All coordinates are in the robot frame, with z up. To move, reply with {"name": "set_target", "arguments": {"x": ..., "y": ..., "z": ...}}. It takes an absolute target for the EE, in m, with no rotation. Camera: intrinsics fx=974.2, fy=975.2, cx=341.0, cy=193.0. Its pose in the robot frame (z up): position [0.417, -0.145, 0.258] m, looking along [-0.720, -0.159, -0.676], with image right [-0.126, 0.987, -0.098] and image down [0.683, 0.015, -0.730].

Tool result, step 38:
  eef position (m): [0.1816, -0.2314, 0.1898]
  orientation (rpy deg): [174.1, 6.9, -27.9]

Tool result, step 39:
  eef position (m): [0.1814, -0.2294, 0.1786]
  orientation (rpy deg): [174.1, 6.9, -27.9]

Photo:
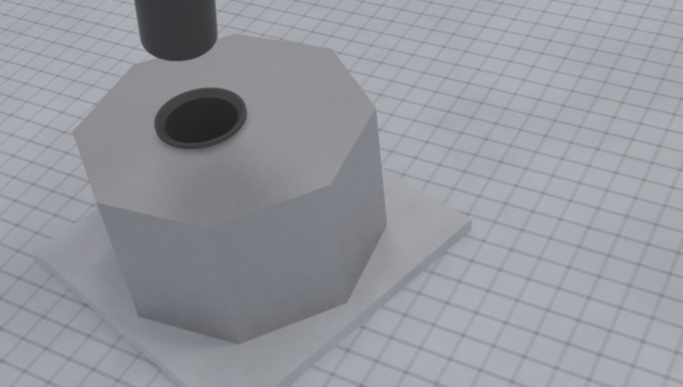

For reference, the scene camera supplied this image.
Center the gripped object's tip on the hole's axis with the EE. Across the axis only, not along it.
{"name": "set_target", "arguments": {"x": 0.1814, "y": -0.2291, "z": 0.1786}}
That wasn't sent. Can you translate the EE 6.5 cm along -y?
{"name": "set_target", "arguments": {"x": 0.1814, "y": -0.2944, "z": 0.1786}}
